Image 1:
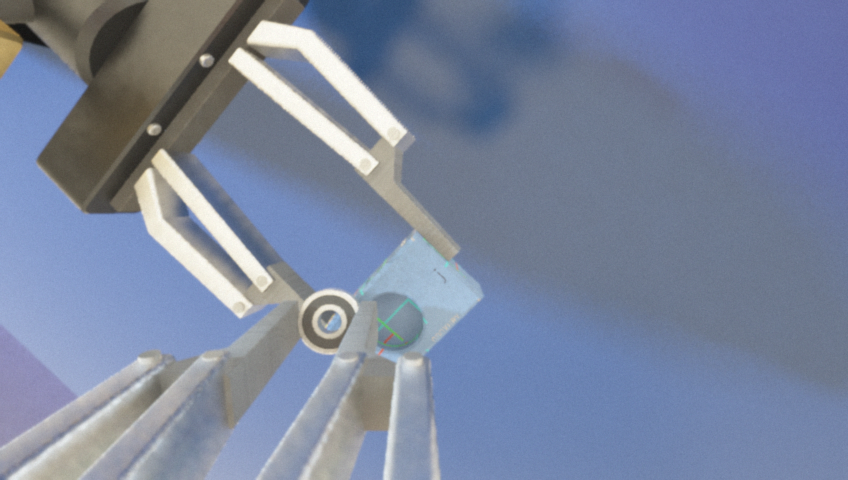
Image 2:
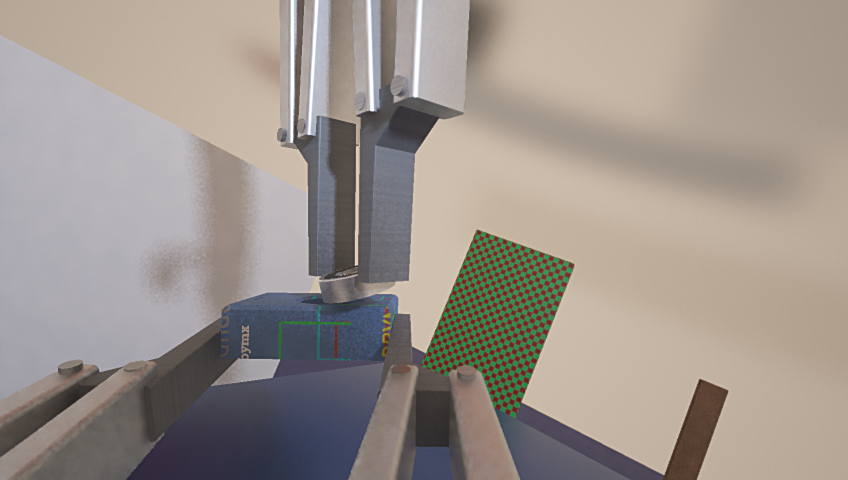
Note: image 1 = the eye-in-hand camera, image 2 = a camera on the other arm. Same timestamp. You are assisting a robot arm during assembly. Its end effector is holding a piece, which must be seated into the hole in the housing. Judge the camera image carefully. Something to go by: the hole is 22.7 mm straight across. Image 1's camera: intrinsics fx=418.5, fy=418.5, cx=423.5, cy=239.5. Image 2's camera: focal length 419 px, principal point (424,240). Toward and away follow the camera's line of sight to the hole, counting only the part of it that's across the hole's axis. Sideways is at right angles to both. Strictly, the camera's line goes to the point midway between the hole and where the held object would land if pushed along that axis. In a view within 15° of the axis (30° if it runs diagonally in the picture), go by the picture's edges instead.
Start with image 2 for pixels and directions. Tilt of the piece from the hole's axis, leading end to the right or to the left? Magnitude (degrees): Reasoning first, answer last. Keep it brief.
Leading end at (359,291)
10 mm back along its center line: (352,258)
If it were straight, that would be at (360,257)
The difference has a component of 8.3 px to the left
At about 3.41 px/mm, that's 8.3 / 3.41 = 2.4 mm
Its rear end leans asin(2.4 / 10) = 14° that way, so its leading end points to the right
Answer: Right, 14°
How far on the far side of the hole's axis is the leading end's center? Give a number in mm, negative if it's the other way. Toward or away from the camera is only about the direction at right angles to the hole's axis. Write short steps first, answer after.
Image 2: leading end at (359,291), hole at (333,299)
Image 1: leading end at (332,318), hole at (392,323)
Let g be the gap along the axis, d the offset away from image 2's camera, and s the offset to the right in image 2
s ≈ 8.0 mm
In image 2 it looks 2.2 mm out along the axis: 0.99 g + 0.13 d = 2.2
In image 1 it looks -21.1 mm across the axis (right is positive): 0.95 d - 0.31 s = -21.1
Solving: g = 4.8 mm, d = -19.6 mm
Answer: -19.6
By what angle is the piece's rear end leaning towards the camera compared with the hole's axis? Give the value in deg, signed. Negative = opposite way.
4
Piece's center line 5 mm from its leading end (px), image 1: (330,321)
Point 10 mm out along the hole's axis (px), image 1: (389,335)
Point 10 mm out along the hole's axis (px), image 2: (334,269)
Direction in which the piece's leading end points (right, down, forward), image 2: [0.21, 0.97, 0.10]
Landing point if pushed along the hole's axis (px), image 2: (359,307)
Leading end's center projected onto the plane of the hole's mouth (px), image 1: (335,313)
